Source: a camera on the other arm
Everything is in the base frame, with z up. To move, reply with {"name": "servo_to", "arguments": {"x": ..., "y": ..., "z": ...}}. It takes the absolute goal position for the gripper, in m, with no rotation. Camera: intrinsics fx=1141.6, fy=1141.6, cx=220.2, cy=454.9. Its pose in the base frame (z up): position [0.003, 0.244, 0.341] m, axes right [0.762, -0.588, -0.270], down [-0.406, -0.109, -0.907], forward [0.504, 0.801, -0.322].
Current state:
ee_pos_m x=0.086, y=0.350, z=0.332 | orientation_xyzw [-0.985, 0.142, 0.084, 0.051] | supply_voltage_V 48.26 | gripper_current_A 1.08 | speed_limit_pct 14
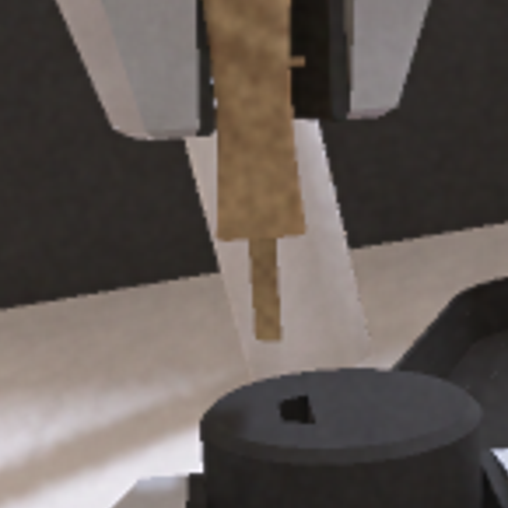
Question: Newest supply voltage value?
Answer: 48.26 V
